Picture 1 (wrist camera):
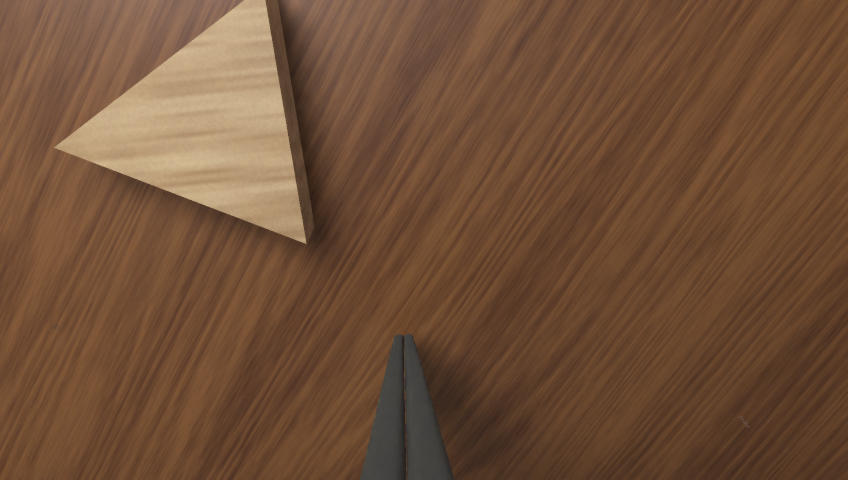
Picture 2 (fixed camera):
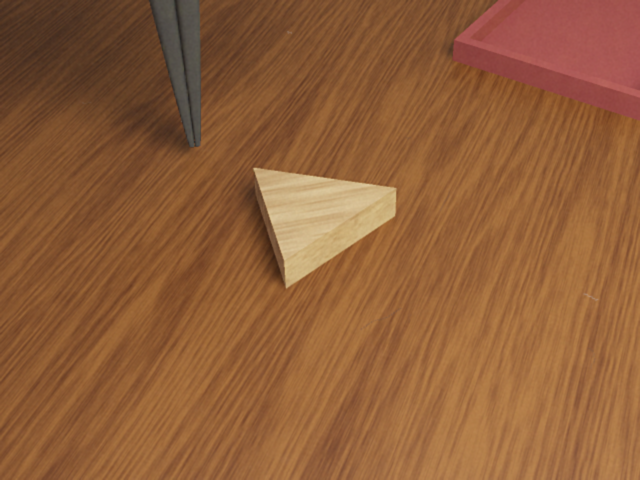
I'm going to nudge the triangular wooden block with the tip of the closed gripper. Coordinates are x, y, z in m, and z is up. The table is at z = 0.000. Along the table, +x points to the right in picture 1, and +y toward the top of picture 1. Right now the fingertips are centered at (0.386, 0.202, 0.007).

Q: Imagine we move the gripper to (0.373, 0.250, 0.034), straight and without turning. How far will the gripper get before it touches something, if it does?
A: All the way

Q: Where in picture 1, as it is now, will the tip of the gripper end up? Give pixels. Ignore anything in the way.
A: (343, 224)

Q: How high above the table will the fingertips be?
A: 0.034 m

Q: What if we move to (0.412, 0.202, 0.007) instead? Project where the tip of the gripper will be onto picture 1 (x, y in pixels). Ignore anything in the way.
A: (492, 352)
